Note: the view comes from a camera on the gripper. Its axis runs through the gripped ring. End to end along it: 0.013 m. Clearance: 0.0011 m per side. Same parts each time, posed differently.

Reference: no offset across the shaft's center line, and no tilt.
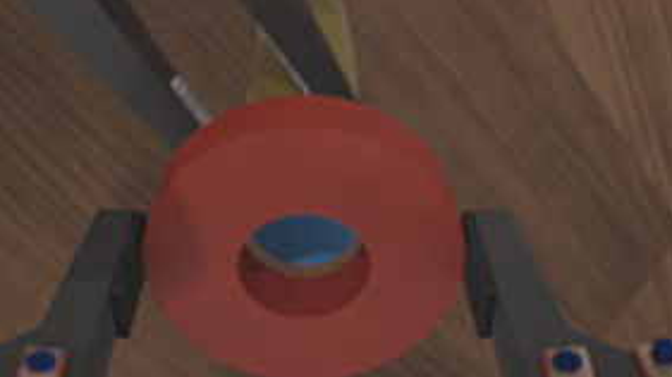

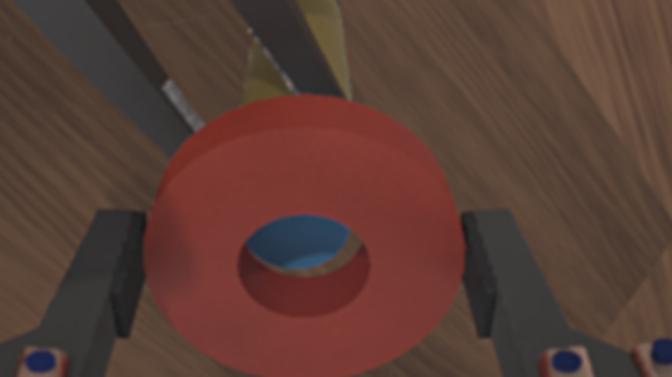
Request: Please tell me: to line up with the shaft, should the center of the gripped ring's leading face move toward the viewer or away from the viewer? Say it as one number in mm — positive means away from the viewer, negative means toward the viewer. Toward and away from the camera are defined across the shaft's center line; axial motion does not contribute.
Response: 1
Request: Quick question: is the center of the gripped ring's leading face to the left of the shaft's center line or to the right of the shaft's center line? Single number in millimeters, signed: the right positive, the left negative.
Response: 2
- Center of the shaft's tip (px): (294, 225)
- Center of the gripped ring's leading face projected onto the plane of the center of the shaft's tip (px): (303, 221)

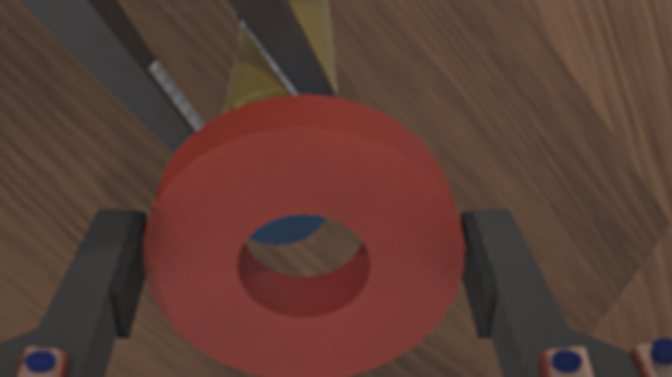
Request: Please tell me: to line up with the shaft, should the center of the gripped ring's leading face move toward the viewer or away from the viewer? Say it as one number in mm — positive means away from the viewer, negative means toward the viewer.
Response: -1
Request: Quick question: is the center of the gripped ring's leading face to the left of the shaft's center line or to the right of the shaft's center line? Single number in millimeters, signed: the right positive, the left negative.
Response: 5
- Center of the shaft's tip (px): (276, 201)
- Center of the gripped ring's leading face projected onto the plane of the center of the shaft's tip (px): (303, 206)

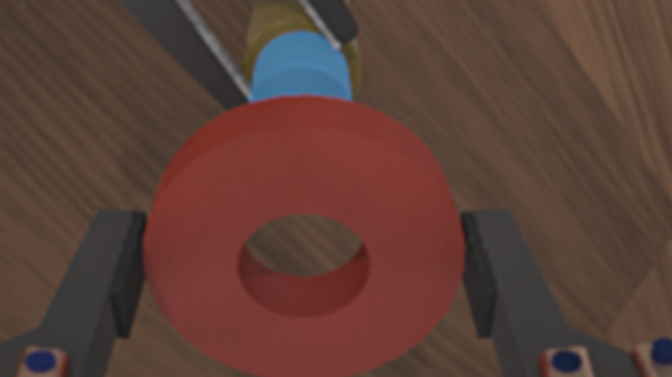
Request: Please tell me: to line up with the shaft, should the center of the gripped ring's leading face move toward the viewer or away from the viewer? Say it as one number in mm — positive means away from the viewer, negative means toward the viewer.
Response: -16
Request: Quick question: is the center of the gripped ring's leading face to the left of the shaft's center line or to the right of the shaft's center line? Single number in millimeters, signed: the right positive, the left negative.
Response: 1
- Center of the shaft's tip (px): (300, 116)
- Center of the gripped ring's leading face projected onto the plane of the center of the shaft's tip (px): (303, 188)
